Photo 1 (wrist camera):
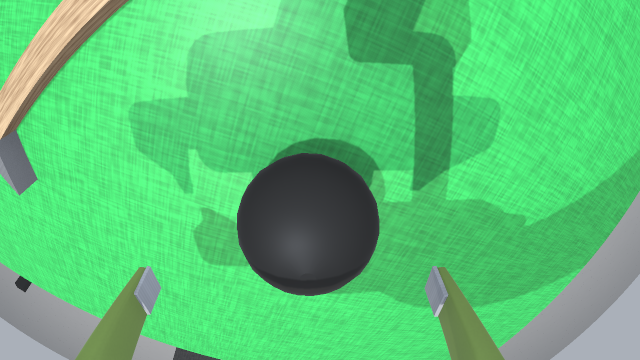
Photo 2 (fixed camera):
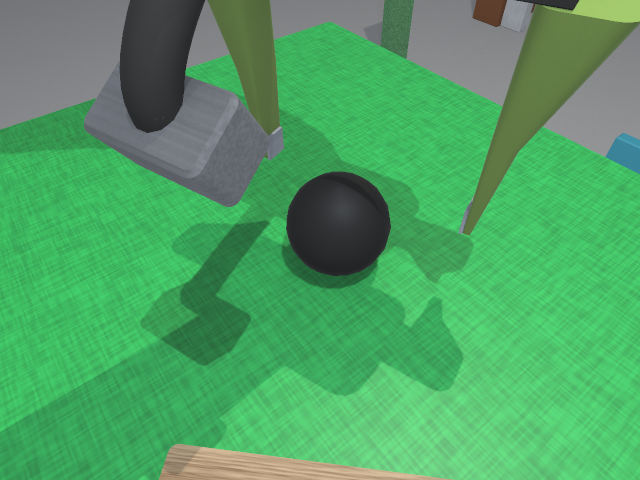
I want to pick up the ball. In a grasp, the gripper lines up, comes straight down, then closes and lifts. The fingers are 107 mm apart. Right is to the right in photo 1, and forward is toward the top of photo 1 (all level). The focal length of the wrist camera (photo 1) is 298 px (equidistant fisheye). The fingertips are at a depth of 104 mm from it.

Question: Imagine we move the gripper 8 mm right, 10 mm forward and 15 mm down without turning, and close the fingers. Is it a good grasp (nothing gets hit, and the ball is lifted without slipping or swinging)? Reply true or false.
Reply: true

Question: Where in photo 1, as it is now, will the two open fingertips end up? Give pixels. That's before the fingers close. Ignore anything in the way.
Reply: (178, 234) and (440, 230)

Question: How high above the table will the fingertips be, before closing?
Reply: 35 mm

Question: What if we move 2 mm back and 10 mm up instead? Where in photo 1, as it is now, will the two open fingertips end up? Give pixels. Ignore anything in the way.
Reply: (149, 299) and (434, 300)

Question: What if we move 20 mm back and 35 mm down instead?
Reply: (192, 252) and (399, 251)
